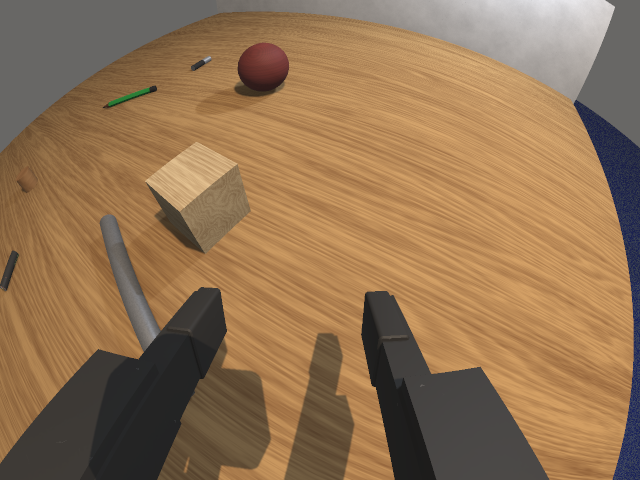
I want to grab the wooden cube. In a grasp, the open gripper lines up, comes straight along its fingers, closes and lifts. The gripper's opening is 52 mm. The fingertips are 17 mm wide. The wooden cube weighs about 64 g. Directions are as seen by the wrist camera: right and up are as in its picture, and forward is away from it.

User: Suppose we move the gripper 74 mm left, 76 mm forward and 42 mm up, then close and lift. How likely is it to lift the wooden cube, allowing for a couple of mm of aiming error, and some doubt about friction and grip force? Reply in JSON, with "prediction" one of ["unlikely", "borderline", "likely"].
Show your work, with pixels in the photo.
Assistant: Open fingertips: (163, 219) and (230, 218)
Their height above the table: 22 mm
Way in: clear.
The fingers overlap it by 26 mm from their tips.
They meet a corner or a slope.
That's too steep for friction to hold.
Answer: {"prediction": "unlikely"}

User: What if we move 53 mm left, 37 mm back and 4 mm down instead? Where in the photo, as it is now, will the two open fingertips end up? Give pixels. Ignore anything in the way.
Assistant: (58, 331) and (178, 361)

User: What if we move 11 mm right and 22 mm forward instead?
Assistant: (264, 300) and (380, 301)

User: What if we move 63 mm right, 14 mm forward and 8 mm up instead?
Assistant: (384, 285) and (488, 281)

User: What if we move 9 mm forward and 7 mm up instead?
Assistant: (230, 288) and (359, 290)
